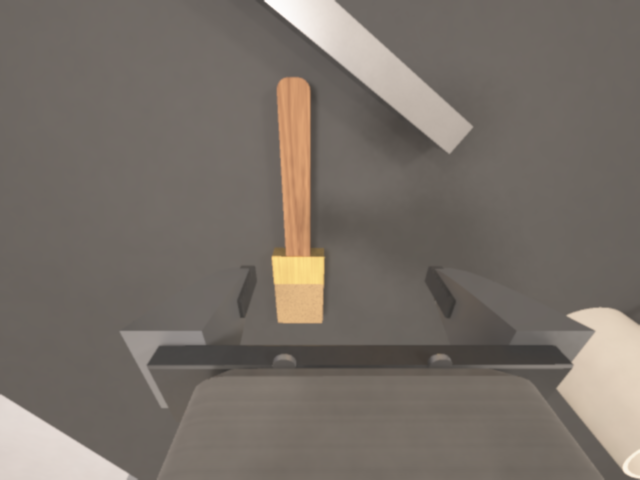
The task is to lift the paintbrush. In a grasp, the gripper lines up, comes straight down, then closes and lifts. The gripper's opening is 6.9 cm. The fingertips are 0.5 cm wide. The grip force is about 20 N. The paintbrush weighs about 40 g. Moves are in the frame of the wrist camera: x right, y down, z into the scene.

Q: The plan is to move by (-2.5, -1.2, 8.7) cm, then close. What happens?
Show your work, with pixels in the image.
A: Open fingertips: (252, 241) and (344, 242)
Their height above the table: 0.8 cm
Way in: clear.
The fingers overlap it by 0.4 cm from their tips.
Width at the pads: 1.7 cm
Once gripped, the pads press on it head-on.
Weight: about 40 g
Center of mass: (298, 246), 0.5 cm horizontally from the middle of where it's gripped
The pads can hold that.
Answer: It's held firmly, and lifts cleanly.

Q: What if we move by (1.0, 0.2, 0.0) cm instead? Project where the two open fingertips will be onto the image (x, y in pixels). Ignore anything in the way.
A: (281, 278) and (450, 278)

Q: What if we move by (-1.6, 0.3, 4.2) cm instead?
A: (245, 269) and (367, 269)

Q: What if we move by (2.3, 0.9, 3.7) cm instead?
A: (315, 280) and (440, 280)

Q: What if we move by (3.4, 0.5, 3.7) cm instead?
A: (334, 273) and (458, 273)

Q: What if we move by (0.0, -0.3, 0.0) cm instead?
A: (256, 265) and (425, 265)

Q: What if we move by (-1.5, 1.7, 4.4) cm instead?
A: (249, 292) and (368, 292)

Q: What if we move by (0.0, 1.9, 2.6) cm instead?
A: (269, 303) and (404, 304)
